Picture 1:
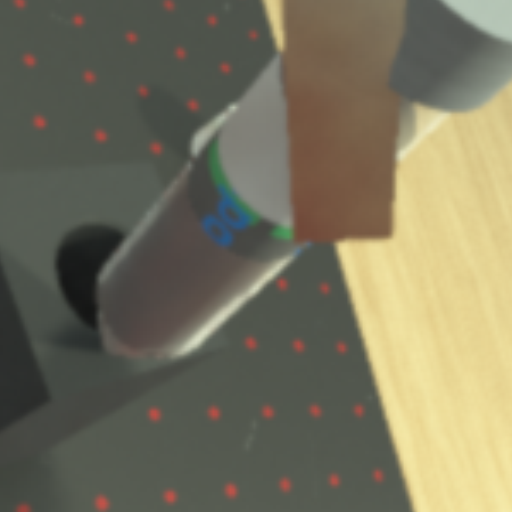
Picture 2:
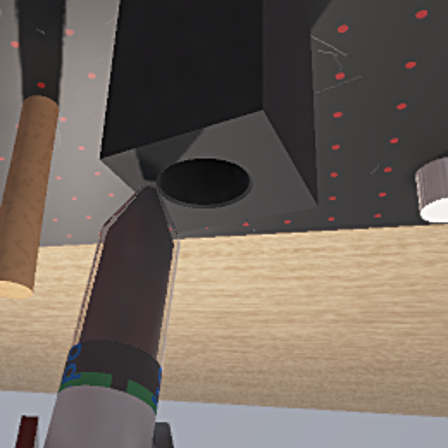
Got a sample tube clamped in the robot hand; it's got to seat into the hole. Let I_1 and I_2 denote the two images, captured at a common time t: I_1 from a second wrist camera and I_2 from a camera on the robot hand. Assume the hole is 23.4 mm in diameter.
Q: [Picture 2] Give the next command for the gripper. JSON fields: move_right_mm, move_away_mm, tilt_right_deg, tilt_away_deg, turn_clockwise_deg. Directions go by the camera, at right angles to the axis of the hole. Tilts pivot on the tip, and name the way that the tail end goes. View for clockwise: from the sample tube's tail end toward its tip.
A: {"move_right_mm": 13.9, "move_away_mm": 0.0, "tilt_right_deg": 4, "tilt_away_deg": 16, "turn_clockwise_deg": 0}
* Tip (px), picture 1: [116, 341]
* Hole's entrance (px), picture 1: [112, 277]
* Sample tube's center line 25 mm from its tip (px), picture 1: [173, 281]
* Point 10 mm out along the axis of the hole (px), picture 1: [145, 254]
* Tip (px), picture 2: [149, 190]
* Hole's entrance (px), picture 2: [203, 185]
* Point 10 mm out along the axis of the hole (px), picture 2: [201, 219]
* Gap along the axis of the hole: 2.0 mm
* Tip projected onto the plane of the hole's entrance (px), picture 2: [150, 183]
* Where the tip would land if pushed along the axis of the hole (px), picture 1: [109, 346]
